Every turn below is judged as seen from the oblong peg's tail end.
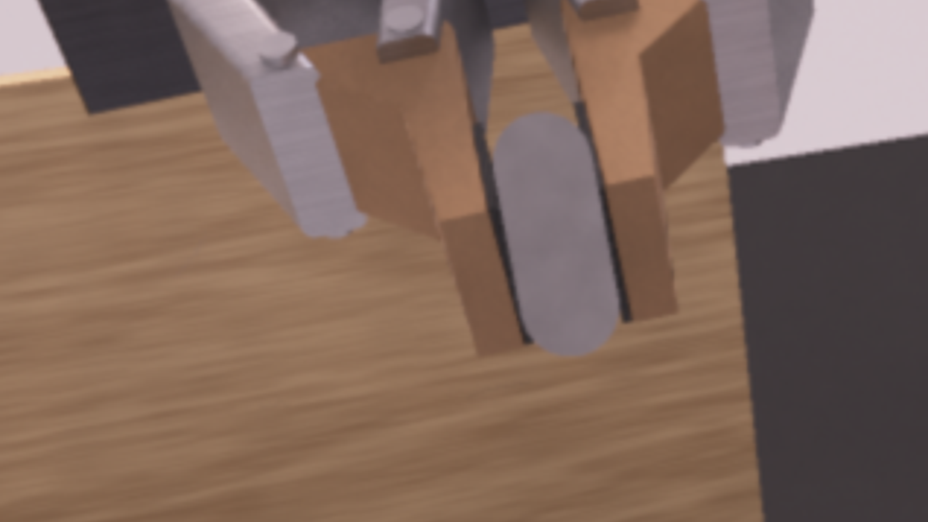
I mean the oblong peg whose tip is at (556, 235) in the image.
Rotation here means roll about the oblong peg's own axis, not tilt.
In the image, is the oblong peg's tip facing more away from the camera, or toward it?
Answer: toward
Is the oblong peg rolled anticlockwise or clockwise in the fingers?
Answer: anticlockwise
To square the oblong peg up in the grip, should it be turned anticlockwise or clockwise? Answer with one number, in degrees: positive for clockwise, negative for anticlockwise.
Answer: 2
